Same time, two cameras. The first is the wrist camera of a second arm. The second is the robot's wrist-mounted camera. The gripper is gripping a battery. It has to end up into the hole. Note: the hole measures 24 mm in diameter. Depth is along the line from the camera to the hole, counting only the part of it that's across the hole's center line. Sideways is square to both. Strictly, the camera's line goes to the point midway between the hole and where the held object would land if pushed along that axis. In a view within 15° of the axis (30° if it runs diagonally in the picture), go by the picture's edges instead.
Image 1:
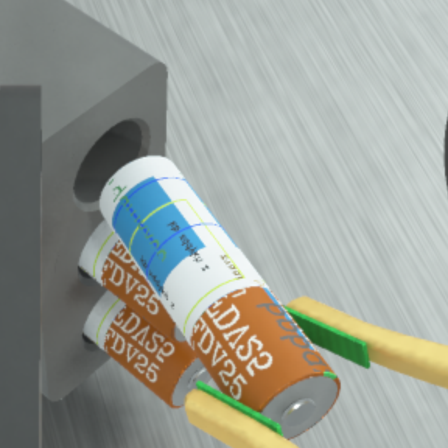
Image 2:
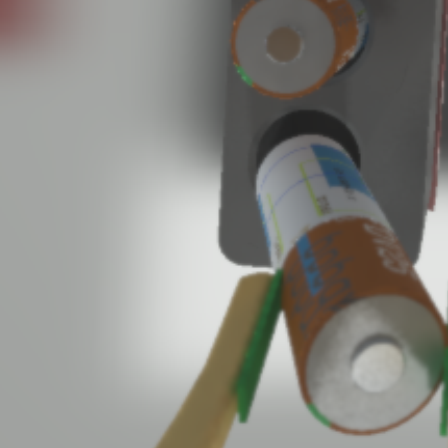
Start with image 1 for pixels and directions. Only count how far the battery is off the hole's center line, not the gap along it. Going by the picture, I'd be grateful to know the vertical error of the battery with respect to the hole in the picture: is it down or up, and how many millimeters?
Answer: Down, 1.1 mm
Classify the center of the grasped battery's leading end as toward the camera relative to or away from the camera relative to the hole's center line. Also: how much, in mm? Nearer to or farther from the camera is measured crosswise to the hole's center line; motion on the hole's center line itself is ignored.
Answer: toward, 2.1 mm
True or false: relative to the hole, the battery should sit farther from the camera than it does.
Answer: True
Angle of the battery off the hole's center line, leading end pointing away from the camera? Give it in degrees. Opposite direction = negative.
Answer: 14
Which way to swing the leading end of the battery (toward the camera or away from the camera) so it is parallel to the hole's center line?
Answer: toward
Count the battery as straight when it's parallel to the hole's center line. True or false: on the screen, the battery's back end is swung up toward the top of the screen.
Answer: False
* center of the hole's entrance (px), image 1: (112, 165)
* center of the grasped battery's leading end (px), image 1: (138, 189)
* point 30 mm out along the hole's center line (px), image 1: (203, 231)
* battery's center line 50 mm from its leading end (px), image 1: (245, 338)
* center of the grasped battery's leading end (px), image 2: (306, 182)
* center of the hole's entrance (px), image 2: (306, 163)
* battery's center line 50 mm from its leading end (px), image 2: (349, 292)
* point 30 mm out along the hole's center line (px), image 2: (276, 203)
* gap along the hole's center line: 10.8 mm
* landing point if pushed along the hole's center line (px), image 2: (315, 168)
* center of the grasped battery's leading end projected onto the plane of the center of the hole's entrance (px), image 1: (106, 166)
